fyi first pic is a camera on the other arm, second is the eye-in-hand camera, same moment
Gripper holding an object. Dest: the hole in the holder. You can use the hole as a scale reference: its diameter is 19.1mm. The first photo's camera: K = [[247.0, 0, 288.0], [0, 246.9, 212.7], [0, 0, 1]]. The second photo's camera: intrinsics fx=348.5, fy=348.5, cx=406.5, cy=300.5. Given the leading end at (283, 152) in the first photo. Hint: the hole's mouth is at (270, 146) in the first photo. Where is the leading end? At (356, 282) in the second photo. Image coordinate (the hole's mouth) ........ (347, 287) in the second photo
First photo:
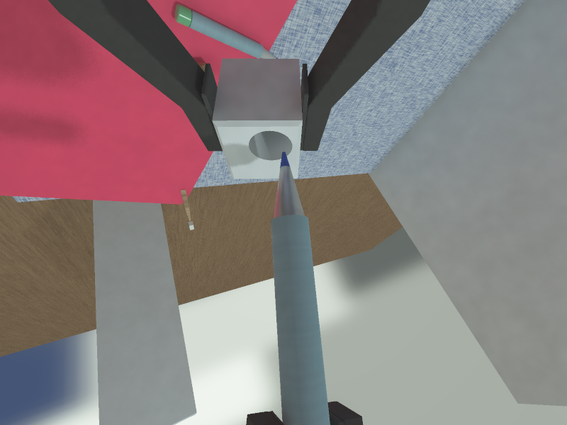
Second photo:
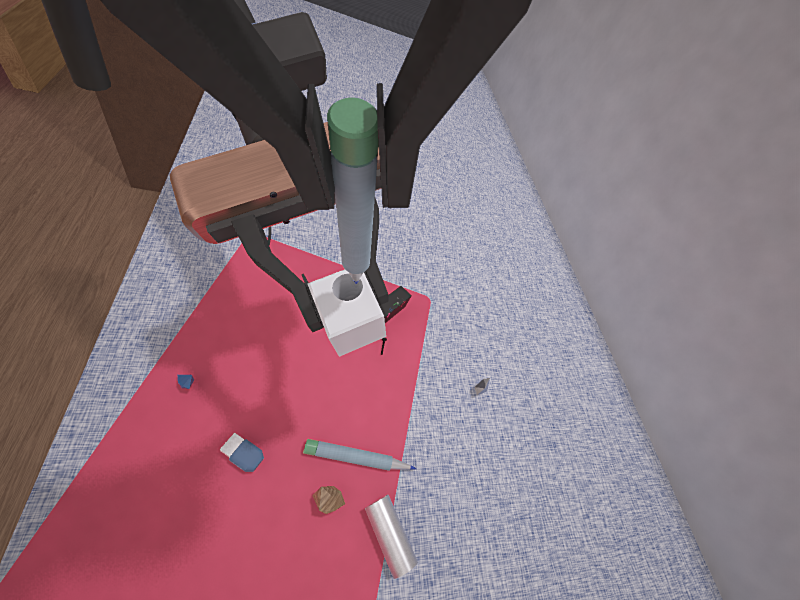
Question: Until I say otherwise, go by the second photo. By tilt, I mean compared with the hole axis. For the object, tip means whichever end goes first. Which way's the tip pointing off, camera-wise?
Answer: Away from the camera.
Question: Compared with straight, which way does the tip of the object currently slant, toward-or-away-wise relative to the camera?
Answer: Away from the camera
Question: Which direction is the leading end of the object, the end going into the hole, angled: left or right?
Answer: left
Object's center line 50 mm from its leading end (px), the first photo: (293, 269)
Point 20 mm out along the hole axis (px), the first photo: (269, 185)
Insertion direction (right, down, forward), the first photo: [-0.02, -0.90, 0.43]
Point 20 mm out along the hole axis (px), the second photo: (342, 271)
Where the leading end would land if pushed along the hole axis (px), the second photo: (356, 284)
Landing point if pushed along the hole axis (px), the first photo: (283, 148)
